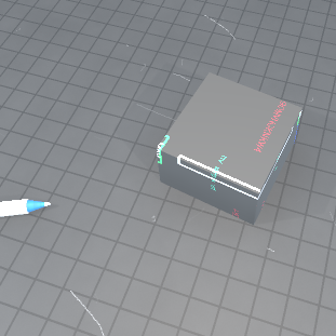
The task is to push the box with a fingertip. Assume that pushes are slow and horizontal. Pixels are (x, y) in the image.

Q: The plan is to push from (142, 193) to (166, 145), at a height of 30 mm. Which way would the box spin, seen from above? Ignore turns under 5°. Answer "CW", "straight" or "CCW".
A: CW
